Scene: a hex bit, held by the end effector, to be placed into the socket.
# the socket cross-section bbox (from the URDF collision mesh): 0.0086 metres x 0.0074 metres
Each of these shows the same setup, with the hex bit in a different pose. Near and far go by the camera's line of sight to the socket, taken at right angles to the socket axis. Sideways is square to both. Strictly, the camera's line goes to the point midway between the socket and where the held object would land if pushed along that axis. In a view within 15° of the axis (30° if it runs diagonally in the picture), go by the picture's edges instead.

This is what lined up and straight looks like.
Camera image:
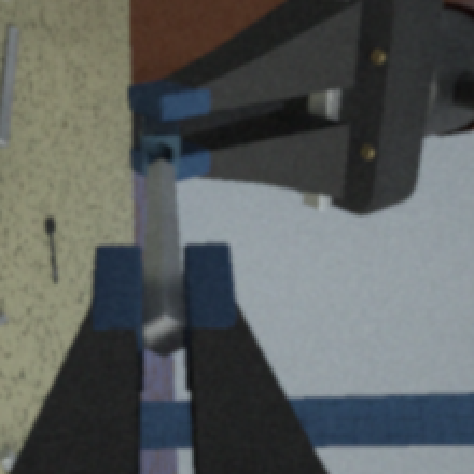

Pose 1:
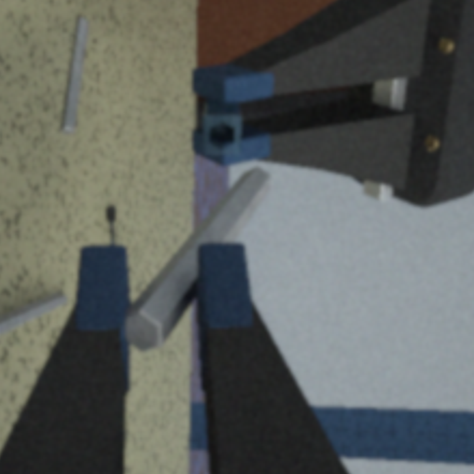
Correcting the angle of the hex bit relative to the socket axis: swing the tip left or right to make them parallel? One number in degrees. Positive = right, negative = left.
-16
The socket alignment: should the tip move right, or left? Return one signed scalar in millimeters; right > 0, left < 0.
-9
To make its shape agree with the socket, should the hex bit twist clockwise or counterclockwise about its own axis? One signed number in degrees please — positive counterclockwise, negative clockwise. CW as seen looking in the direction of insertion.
0
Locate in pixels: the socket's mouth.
(222, 135)
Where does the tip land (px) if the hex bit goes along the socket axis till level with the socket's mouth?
(254, 151)
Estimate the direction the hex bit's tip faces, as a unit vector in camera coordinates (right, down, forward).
[0.37, -0.37, 0.85]

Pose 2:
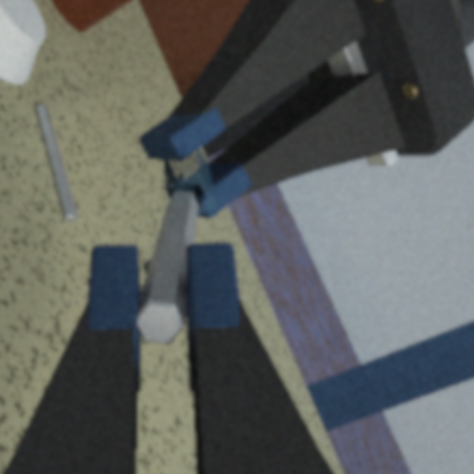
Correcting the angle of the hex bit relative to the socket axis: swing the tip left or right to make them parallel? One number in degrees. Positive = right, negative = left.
-4
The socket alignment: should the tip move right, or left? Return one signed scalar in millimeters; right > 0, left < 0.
2
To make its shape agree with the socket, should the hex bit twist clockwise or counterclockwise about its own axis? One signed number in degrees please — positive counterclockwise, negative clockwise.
2
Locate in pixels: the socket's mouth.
(190, 196)
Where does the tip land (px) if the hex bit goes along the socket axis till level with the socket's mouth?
(182, 198)
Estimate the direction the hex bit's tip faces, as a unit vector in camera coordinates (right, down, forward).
[0.09, -0.27, 0.96]

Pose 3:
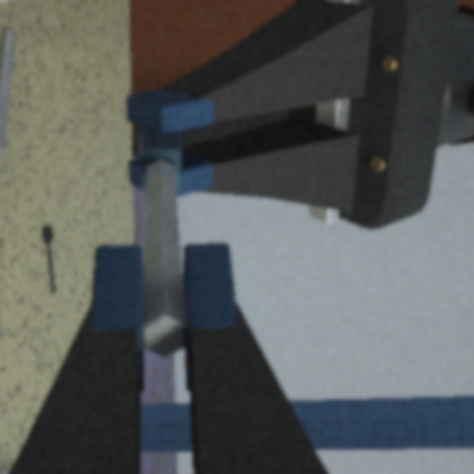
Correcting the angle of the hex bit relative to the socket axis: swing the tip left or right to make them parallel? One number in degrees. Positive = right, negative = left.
0
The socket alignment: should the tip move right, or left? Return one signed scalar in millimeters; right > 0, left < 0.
0
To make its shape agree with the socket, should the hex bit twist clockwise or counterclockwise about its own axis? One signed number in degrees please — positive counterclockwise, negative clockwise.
0
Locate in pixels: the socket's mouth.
(161, 171)
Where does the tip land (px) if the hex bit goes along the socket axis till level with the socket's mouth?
(161, 170)
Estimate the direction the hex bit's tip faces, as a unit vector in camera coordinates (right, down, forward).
[0.00, -0.40, 0.91]

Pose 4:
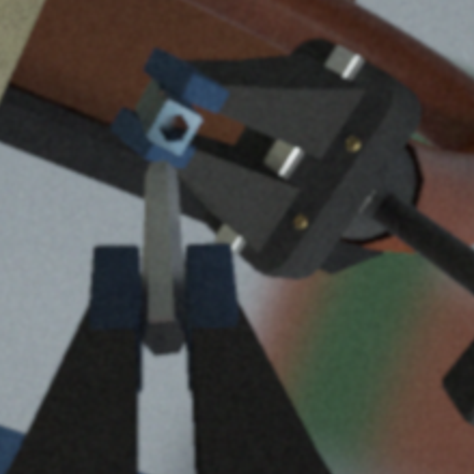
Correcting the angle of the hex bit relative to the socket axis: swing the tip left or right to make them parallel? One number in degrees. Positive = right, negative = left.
-7
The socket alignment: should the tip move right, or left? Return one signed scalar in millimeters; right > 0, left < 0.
8
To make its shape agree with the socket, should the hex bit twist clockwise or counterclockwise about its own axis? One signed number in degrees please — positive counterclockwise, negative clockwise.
-8
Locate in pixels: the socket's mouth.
(174, 128)
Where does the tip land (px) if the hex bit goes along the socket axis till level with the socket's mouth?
(157, 165)
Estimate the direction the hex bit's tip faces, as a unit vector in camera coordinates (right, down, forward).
[0.00, -0.40, 0.91]

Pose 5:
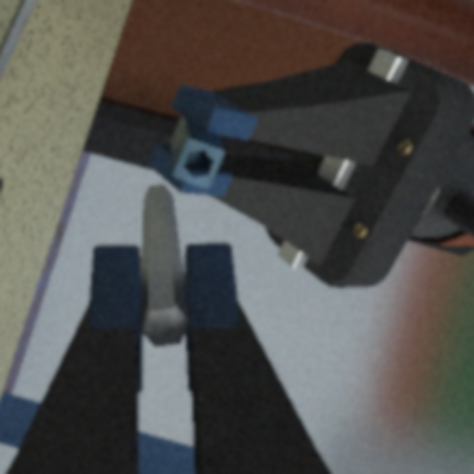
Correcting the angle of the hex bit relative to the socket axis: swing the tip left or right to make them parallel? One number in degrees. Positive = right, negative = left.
1
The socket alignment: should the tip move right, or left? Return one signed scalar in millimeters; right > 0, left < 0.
12
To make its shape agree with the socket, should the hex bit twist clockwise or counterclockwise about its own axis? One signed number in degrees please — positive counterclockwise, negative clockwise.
1
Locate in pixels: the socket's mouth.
(198, 164)
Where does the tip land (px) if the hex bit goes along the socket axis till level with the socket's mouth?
(158, 184)
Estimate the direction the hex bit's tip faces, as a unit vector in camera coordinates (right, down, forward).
[-0.01, -0.30, 0.95]

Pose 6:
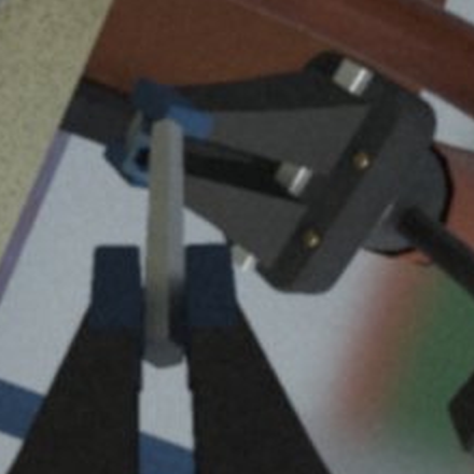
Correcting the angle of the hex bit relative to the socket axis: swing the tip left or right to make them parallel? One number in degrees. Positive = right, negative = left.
-1
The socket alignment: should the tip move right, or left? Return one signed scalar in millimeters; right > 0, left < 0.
-5
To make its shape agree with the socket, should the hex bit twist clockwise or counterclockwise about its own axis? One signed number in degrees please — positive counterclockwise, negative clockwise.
-16
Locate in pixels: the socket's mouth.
(148, 159)
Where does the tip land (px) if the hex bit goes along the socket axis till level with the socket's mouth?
(165, 121)
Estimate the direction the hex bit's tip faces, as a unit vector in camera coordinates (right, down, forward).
[0.02, -0.57, 0.82]

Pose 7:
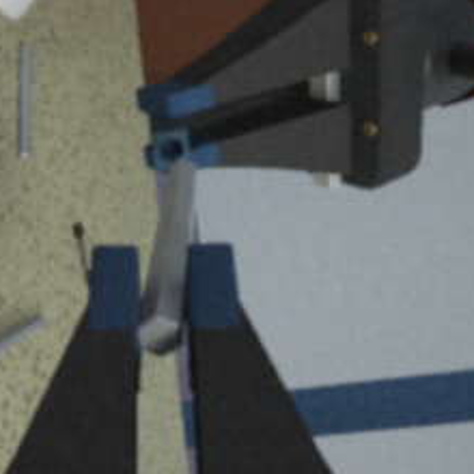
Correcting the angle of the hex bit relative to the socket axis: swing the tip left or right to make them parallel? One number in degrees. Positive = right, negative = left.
-5
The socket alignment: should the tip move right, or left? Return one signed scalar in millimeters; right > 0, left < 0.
-3
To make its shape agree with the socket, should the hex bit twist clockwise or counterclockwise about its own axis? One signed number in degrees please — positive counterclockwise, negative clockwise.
0
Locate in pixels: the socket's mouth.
(171, 150)
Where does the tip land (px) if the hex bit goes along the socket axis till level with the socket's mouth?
(180, 139)
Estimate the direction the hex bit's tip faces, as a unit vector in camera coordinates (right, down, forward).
[0.09, -0.41, 0.91]
